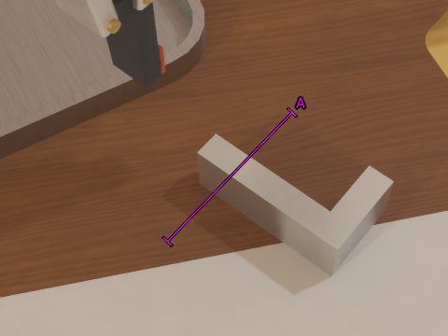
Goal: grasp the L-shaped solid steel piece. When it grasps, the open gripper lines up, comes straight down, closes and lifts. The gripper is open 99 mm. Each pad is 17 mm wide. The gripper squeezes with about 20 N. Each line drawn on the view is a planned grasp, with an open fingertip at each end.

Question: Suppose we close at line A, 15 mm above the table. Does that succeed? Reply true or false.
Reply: true
